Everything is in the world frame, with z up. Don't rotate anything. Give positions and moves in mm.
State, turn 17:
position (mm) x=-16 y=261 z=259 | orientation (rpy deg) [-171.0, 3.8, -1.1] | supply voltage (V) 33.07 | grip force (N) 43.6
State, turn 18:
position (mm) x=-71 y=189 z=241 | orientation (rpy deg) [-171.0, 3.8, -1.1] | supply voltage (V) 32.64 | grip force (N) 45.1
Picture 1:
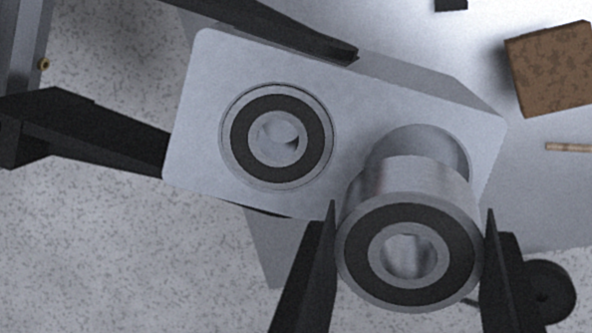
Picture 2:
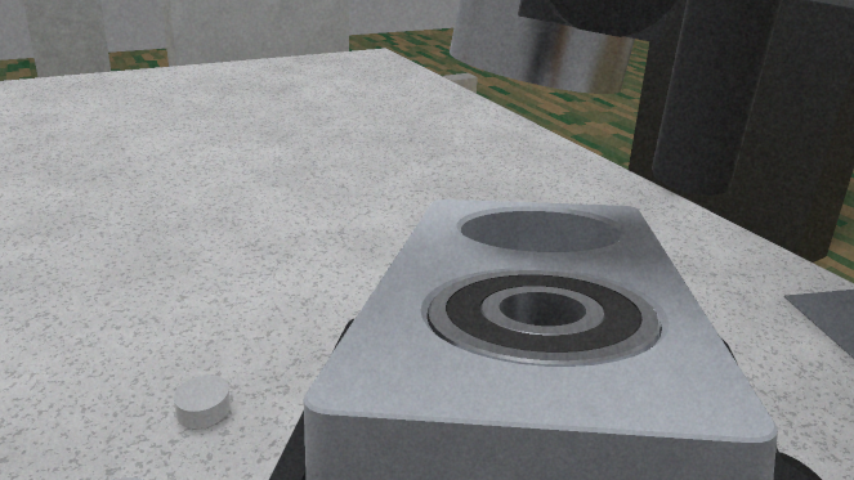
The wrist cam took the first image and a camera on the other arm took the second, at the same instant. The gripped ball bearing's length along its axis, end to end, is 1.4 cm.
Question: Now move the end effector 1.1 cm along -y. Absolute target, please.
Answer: x=-71 y=178 z=241
